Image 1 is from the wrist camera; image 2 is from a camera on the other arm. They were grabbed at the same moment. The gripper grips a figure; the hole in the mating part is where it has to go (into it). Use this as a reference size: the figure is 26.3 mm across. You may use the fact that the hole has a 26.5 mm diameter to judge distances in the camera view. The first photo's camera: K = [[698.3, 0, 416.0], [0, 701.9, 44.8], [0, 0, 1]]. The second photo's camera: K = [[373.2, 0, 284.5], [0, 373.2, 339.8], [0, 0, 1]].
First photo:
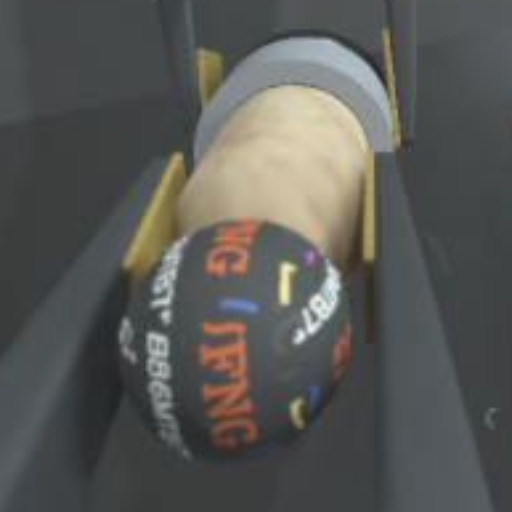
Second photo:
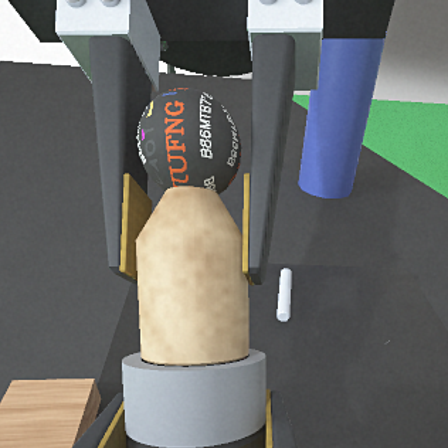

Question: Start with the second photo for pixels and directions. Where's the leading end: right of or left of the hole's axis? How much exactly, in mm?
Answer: 0.0 mm

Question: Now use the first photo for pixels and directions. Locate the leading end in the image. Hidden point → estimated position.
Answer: [294, 157]

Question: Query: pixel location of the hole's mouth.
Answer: [294, 156]

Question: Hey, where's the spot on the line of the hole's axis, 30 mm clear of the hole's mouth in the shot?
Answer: [267, 241]

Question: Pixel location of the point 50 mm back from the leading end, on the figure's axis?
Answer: [238, 336]

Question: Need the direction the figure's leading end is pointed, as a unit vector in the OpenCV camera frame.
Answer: [-0.05, -0.22, 0.97]

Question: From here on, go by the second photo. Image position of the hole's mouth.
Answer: [196, 356]

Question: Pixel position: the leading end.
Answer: [196, 355]

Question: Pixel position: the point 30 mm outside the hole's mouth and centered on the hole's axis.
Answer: [193, 234]

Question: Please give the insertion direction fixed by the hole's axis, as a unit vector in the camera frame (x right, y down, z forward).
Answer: [0.00, 0.99, 0.13]

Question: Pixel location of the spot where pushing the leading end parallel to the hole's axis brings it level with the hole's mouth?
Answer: [196, 356]

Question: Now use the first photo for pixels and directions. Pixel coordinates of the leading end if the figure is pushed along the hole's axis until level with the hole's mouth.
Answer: [294, 156]
